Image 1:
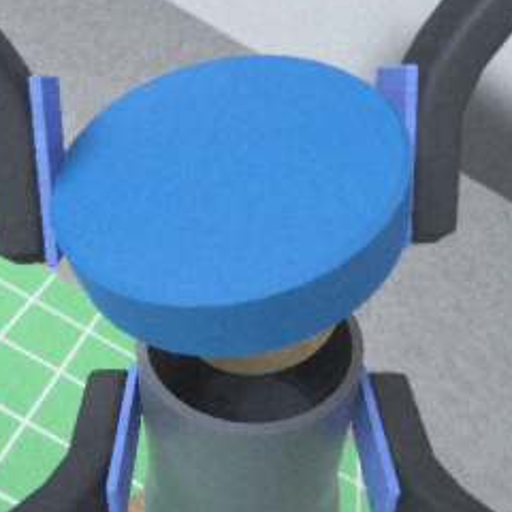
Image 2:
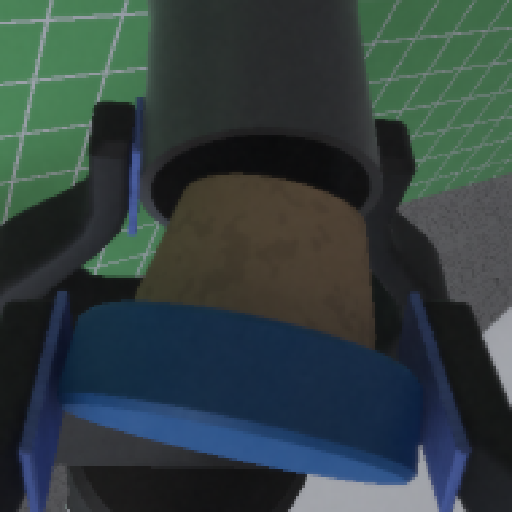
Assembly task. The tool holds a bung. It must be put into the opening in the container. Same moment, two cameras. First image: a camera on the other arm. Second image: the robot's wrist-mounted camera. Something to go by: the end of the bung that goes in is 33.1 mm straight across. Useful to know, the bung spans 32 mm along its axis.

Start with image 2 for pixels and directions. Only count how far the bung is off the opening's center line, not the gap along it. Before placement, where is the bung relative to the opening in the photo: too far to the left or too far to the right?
It's too far to the right.
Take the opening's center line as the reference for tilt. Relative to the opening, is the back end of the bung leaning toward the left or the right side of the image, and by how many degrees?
Toward the left side, 12 degrees
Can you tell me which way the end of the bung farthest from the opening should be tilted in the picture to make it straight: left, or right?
Right
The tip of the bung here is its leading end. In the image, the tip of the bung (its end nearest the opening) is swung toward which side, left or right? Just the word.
right
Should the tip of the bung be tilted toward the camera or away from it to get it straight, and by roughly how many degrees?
Away from the camera, 7°
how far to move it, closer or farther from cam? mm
farther, 2.8 mm
